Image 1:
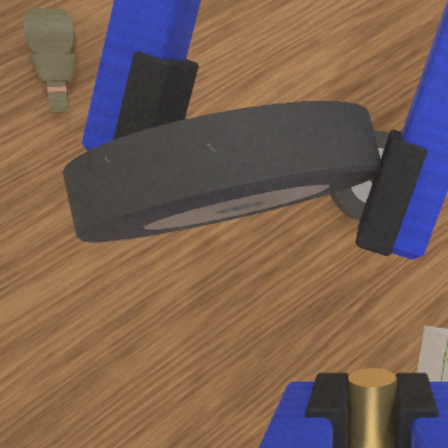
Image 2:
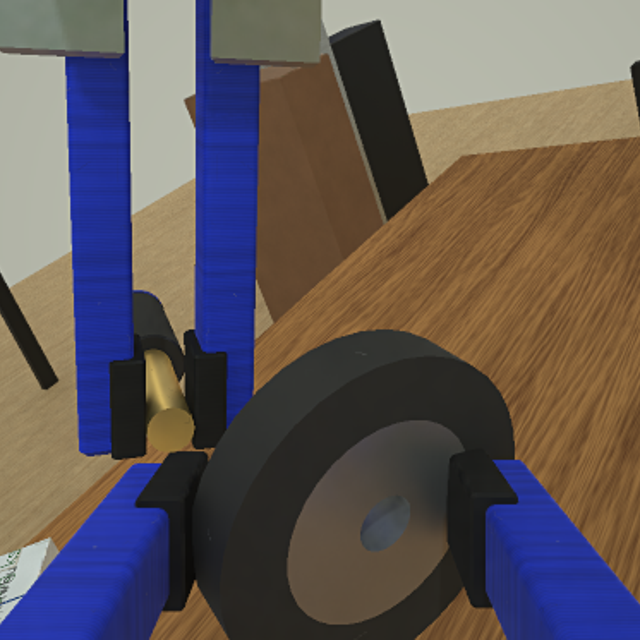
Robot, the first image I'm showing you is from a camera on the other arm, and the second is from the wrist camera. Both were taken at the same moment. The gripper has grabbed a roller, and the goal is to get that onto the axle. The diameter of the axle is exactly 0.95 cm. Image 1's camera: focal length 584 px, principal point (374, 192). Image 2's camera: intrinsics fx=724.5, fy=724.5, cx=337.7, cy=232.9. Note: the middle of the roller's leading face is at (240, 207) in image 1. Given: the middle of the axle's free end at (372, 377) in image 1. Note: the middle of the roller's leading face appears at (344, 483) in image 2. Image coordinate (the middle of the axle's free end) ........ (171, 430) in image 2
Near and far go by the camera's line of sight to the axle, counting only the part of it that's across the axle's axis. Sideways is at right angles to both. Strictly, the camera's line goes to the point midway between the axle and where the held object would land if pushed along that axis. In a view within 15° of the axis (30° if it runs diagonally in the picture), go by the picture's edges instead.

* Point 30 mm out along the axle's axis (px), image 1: (372, 228)
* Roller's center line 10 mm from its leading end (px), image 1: (228, 157)
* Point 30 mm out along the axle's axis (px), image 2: (191, 499)
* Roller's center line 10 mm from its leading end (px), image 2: (378, 516)
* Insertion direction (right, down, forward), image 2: [-0.33, -0.13, 0.93]
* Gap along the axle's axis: 34.3 mm
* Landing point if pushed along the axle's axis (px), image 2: (290, 410)
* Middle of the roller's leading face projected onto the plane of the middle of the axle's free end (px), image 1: (243, 379)
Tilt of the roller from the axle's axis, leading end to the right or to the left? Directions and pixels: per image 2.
Left
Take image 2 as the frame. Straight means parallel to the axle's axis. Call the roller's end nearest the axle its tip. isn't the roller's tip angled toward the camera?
yes
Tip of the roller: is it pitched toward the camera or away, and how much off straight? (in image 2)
Toward, 13°
